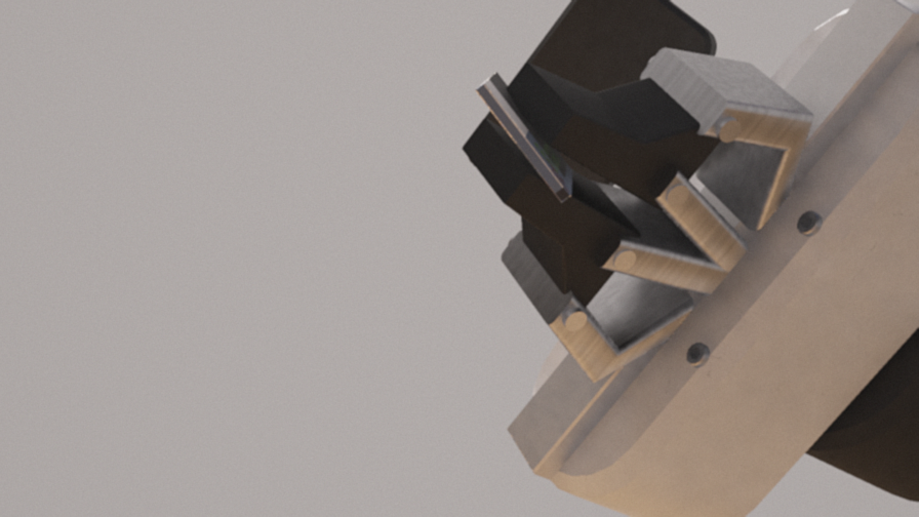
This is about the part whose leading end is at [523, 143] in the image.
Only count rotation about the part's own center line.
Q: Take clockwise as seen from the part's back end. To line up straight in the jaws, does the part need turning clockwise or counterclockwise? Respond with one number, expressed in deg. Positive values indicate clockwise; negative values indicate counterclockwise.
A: 15.4
